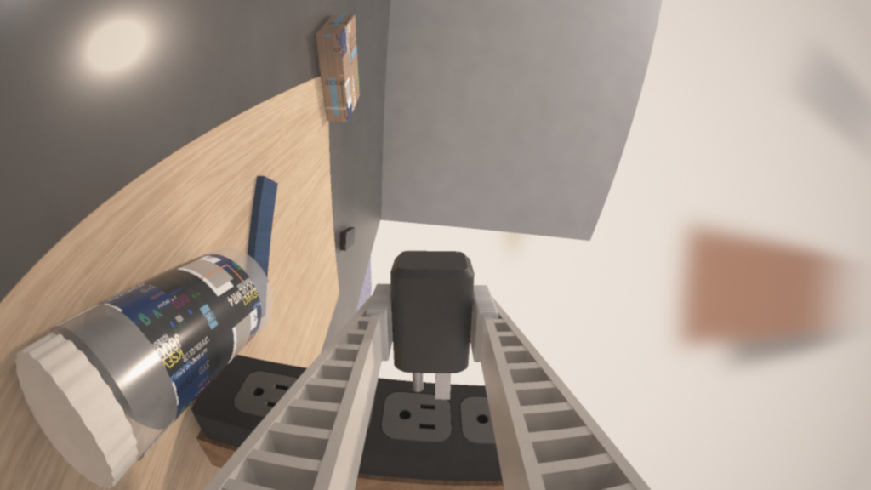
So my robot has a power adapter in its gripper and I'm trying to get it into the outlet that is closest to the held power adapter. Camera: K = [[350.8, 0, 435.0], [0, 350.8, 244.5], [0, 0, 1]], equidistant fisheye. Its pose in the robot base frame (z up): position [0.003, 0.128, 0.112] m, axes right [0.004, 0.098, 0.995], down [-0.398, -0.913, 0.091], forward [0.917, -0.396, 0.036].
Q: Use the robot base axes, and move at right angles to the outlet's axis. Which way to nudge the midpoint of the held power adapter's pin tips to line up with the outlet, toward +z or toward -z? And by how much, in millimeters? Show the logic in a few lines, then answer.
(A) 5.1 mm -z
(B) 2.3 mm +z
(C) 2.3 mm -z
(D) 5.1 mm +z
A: Move to the right ≈ -5.1 mm, along [-0.06, 0.00, 1.00]
Move away from the viewer ≈ -0.3 mm, along [1.00, 0.00, 0.06]
z: -5.1 × 1.0 + -0.3 × 0.06 = -5.1 mm
So: A
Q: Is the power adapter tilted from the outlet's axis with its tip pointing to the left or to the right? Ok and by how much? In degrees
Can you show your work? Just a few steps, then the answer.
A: Tip at (430,389)
50 mm back along its center line: (432,289)
If it were straight, that would be at (443,297)
The difference has a component of 11.7 px to the left
At about 2.63 px/mm, that's 11.7 / 2.63 = 4.4 mm
Its tail end leans asin(4.4 / 50) = 5° that way, so its tip points to the right
So: right, 5 degrees
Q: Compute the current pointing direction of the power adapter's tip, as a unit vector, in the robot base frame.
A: [-0.12, -0.99, 0.08]
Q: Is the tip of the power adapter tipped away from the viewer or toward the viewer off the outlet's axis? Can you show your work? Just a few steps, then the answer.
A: If it were straight, the power adapter would be seen about 43° from end-on
It's seen about 50° from end-on
Its tail end leans 50 - 43 = 7° away from the viewer, so its tip points toward the viewer
So: toward
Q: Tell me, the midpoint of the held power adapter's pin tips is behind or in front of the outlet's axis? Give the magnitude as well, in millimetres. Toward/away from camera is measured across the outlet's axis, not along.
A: behind, 0.3 mm
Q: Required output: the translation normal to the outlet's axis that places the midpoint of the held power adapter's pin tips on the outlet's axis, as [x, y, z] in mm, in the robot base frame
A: [0.0, 0.0, -5.1]
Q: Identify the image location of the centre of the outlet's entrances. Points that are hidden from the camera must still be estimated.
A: (416,415)
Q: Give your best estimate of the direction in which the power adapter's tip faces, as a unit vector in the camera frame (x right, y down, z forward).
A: [-0.02, 0.96, 0.28]
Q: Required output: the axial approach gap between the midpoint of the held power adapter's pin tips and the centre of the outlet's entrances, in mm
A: 20.1 mm
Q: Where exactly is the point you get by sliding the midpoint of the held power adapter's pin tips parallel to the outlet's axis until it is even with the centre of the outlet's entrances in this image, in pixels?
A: (427,416)
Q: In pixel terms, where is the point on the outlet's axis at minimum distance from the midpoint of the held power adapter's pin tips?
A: (419,388)
